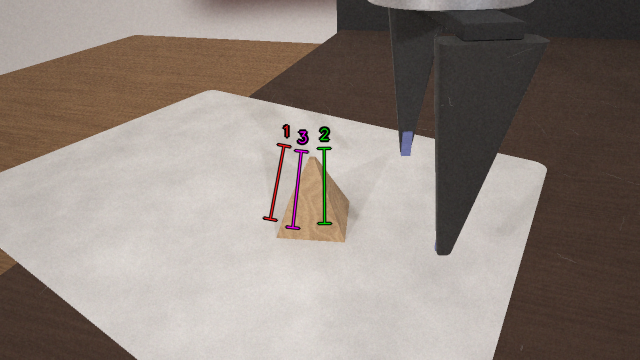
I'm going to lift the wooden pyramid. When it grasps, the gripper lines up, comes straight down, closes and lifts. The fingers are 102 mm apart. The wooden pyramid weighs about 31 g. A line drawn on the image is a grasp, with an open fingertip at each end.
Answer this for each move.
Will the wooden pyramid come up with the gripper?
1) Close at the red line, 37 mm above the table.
No
